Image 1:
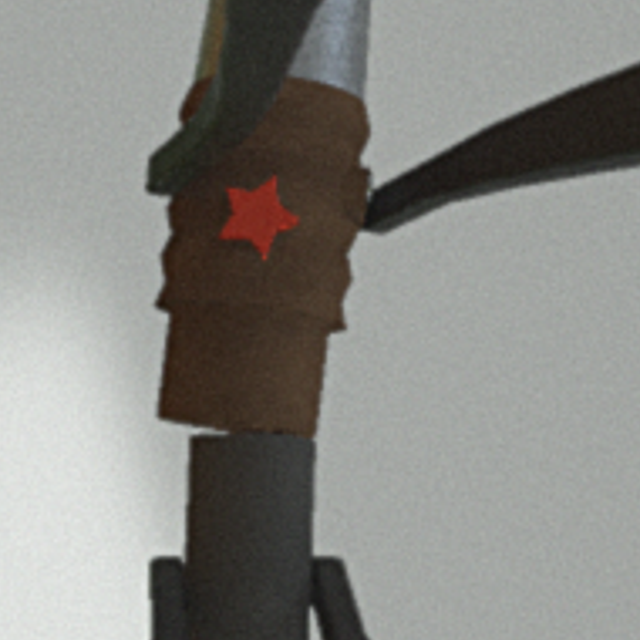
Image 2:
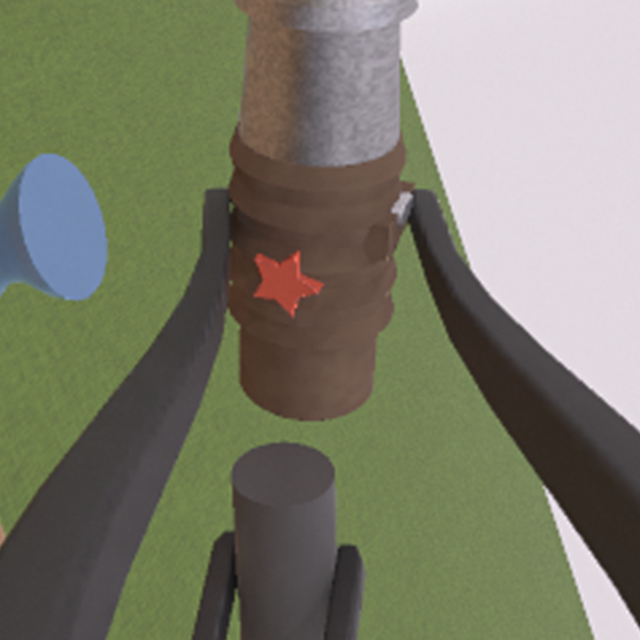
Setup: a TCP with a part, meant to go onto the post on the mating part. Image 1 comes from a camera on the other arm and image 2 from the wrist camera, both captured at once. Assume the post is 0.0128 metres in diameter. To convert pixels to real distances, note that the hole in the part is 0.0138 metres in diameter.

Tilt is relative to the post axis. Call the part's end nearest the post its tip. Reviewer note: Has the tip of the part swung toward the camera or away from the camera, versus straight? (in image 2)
The tip has swung 4° away from the camera.
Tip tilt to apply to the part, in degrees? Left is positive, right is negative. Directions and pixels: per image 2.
-4°
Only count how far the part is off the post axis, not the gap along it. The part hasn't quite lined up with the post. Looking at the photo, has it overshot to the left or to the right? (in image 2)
It has overshot to the right.
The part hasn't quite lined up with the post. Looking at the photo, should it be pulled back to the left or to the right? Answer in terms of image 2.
It should be pulled back to the left.
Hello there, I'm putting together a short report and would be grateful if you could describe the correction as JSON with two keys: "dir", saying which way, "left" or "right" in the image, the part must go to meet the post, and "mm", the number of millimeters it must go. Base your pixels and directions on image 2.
{"dir": "left", "mm": 3.4}
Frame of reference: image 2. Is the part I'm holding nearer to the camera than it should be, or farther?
It's farther than it should be.
